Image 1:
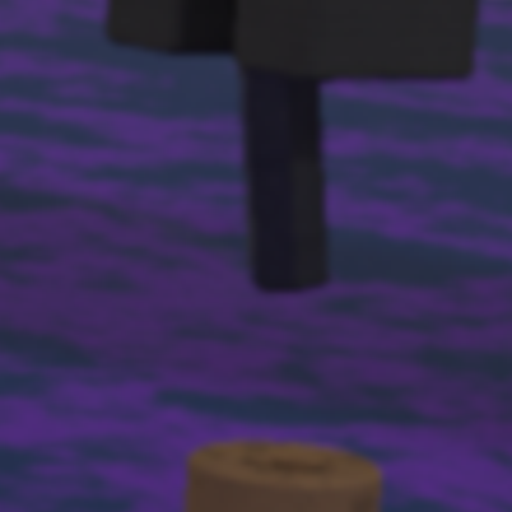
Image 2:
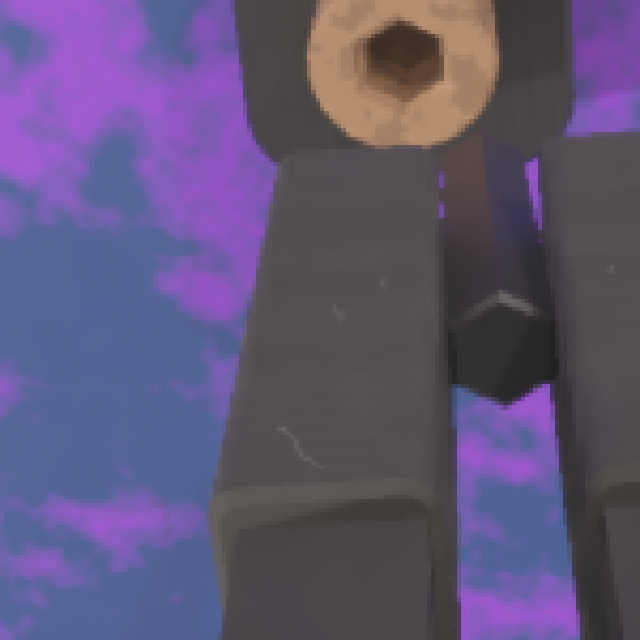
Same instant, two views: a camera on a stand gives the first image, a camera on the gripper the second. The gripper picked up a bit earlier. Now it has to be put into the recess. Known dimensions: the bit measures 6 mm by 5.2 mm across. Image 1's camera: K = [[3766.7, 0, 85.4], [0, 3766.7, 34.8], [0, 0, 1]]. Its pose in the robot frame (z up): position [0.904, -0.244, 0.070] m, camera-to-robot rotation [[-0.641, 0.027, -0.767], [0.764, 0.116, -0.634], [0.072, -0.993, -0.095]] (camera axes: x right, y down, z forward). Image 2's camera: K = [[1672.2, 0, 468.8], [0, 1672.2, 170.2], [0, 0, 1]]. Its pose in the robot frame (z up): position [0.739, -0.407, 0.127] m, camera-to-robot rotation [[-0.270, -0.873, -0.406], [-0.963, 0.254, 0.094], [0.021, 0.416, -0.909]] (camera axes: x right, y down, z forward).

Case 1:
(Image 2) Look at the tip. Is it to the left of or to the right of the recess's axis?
Right
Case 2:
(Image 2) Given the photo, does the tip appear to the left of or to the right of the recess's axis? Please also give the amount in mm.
5.2 mm right
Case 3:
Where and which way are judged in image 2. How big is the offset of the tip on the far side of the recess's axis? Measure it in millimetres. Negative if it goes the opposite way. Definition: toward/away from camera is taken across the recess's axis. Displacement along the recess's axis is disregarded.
3.3
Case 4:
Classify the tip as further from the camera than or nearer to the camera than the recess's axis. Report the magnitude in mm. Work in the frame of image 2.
3.3 mm further
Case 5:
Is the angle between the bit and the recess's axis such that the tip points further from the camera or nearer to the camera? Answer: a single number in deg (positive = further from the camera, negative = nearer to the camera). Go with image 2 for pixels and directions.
9
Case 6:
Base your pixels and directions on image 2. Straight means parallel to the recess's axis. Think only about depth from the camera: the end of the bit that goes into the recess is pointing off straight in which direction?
Away from the camera
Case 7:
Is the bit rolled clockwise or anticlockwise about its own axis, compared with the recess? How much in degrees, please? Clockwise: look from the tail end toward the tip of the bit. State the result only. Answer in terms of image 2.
0°
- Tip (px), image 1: (289, 284)
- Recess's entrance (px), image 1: (285, 460)
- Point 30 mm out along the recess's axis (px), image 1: (319, 23)
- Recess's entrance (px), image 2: (403, 64)
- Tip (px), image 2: (482, 173)
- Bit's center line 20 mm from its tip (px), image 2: (494, 276)
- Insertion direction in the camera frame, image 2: [-0.02, -0.42, 0.91]
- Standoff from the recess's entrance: 11.1 mm
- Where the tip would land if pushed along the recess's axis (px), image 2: (478, 107)
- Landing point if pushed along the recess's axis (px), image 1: (276, 441)
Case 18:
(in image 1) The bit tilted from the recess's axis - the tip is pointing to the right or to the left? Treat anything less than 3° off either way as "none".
Right
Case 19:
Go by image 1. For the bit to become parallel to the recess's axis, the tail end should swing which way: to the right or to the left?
Right
